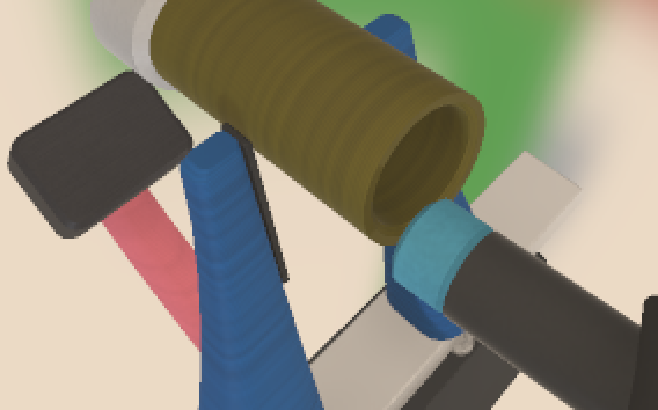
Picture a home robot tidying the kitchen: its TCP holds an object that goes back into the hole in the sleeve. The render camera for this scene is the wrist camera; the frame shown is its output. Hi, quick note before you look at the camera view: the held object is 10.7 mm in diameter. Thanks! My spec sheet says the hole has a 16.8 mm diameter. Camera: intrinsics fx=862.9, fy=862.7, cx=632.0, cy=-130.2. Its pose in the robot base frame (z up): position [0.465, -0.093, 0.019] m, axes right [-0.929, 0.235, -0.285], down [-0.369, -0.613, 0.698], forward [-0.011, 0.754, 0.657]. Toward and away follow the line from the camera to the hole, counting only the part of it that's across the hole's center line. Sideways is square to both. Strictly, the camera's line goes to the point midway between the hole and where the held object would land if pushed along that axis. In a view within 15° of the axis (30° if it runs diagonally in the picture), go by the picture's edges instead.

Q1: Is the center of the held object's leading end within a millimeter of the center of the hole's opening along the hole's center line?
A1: No
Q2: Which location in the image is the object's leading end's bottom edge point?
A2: x=395, y=268
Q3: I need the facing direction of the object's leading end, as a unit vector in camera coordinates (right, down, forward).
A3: [-0.85, -0.38, 0.35]
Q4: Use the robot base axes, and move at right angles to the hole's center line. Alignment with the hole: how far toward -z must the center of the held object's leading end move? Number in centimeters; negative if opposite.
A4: 0.20
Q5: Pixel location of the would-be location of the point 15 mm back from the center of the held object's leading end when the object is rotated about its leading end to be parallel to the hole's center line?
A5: x=510, y=304
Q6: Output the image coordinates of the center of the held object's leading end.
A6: x=417, y=235
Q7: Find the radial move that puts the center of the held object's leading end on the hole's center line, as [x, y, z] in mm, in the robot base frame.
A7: [-1.9, 6.4, -2.0]
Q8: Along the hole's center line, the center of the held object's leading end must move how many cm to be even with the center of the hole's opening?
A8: 0.47 cm
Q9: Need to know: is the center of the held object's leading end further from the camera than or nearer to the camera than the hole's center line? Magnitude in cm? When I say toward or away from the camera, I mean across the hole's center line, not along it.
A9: Nearer, 0.09 cm
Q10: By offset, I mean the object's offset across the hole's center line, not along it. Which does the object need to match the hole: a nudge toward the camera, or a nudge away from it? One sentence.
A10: It needs a nudge away from the camera.
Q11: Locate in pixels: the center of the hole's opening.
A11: x=428, y=168
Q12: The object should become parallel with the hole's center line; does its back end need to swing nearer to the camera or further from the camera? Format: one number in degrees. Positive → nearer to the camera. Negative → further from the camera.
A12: 8
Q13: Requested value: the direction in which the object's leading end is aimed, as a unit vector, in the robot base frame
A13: [0.93, 0.30, 0.21]
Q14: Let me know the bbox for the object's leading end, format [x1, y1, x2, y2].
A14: [392, 202, 441, 269]
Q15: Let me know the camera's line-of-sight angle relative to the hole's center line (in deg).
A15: 59°
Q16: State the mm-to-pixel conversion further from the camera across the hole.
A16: 4.0
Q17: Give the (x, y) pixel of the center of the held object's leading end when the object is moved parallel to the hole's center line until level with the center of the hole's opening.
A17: x=390, y=215
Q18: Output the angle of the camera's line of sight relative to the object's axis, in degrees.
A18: 69°
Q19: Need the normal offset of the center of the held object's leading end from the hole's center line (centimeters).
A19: 0.70 cm
